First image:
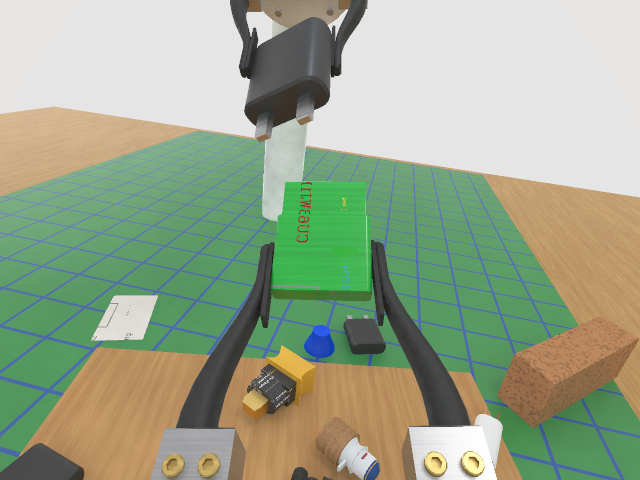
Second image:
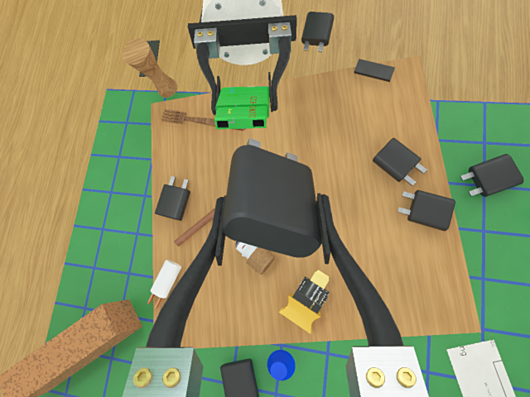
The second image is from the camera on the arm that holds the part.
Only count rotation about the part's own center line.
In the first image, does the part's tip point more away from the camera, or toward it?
toward
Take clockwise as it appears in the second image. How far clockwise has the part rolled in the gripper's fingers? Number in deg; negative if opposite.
26.6
